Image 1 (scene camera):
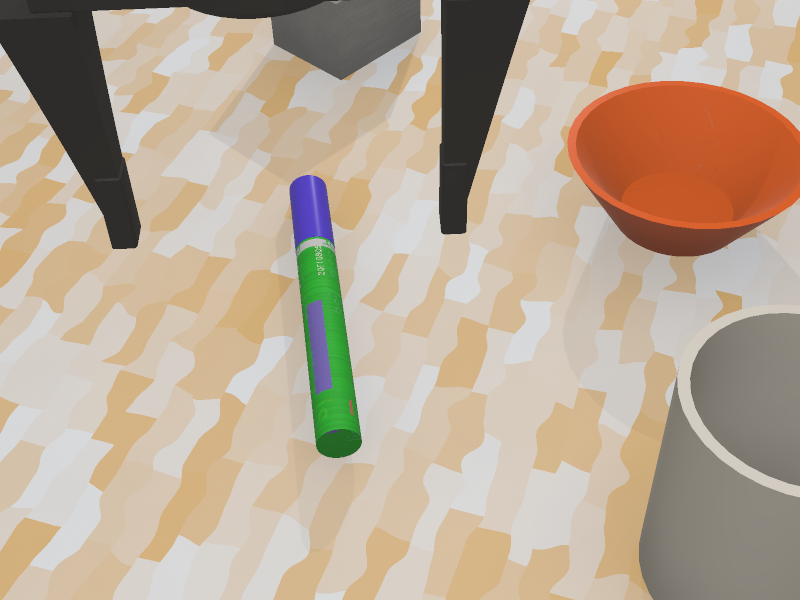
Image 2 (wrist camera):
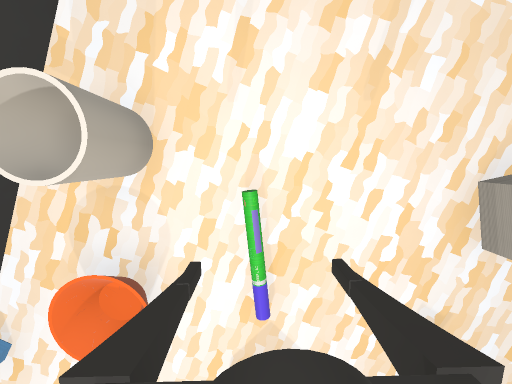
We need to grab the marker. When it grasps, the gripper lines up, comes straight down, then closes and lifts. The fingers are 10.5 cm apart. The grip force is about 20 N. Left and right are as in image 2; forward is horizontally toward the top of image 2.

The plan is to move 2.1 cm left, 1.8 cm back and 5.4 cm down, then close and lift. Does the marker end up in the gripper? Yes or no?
Yes
